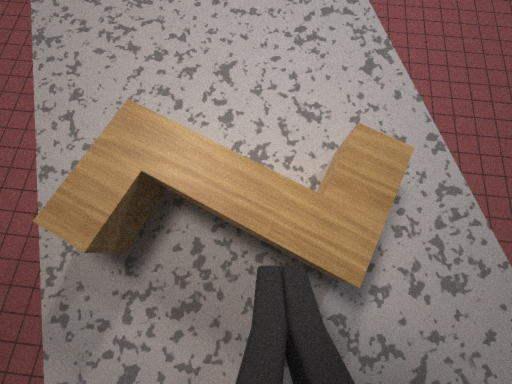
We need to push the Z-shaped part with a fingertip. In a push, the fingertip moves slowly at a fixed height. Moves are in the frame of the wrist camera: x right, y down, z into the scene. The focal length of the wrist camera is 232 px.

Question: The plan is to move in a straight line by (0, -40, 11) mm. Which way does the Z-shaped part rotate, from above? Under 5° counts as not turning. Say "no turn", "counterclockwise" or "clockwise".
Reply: counterclockwise

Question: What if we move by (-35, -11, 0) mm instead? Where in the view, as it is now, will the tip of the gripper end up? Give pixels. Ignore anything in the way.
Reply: (199, 258)
